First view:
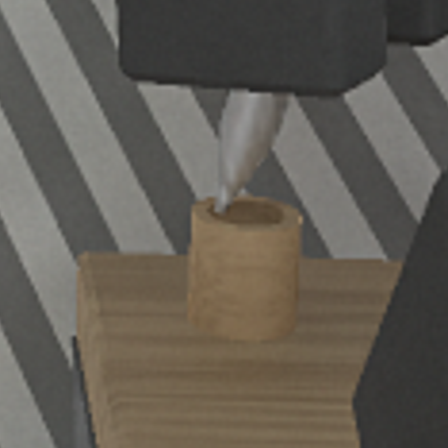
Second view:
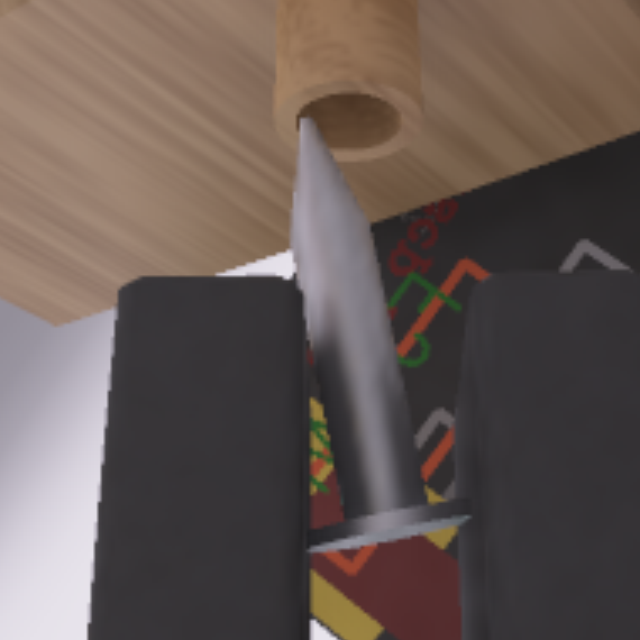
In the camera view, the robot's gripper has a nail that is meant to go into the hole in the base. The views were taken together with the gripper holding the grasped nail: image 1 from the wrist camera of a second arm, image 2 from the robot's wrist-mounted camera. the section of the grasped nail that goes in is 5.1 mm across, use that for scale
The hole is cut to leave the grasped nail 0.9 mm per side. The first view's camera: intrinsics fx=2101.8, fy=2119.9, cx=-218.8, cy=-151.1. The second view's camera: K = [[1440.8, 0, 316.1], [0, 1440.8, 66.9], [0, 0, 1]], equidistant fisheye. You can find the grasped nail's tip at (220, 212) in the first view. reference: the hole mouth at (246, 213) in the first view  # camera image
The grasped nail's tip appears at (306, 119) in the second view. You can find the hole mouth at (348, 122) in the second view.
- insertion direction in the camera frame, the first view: [0.00, 0.98, 0.18]
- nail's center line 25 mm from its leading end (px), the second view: (384, 502)

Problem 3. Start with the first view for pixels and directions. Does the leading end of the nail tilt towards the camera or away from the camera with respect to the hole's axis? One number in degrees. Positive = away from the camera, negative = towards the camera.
-5

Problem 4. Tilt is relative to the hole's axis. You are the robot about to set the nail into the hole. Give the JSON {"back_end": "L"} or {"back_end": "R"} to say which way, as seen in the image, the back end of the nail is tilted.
{"back_end": "R"}

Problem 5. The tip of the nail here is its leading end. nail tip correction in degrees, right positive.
16

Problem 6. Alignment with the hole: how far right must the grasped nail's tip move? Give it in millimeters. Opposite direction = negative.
+2

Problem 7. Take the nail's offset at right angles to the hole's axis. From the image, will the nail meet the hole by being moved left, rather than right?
No
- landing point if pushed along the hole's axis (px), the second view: (306, 112)
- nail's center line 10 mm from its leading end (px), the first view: (256, 108)
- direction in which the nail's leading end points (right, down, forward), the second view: [-0.19, -0.91, 0.38]
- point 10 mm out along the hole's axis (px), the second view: (350, 258)
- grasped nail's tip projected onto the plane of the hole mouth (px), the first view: (219, 218)
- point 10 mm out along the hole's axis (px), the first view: (251, 105)

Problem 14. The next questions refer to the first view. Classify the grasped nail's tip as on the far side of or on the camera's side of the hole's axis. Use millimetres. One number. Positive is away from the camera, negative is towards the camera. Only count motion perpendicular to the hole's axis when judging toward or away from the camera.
-2

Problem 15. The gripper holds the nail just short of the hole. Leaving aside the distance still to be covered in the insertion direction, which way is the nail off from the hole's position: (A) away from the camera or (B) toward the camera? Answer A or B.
B

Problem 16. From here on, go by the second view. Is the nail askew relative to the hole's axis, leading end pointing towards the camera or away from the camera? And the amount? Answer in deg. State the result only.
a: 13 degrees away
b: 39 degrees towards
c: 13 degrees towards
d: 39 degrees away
c

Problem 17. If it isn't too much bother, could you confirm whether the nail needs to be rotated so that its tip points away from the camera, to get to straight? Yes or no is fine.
Yes
